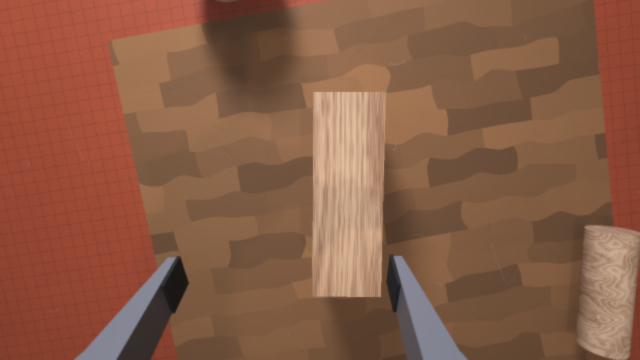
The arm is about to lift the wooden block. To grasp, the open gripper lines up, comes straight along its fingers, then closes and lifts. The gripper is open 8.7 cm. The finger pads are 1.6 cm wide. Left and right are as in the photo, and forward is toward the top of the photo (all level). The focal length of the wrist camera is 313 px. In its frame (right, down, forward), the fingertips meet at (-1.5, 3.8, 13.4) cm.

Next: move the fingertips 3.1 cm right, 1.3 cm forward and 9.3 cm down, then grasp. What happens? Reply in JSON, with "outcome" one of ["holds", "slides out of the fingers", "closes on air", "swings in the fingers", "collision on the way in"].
{"outcome": "holds"}
